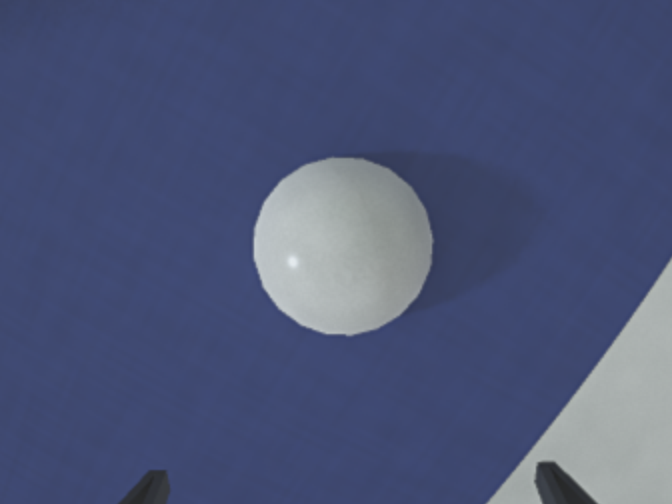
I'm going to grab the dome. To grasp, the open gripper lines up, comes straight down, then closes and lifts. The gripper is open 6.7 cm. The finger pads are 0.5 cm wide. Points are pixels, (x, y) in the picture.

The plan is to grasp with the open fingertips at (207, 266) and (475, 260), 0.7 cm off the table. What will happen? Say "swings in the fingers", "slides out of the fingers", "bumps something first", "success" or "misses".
success
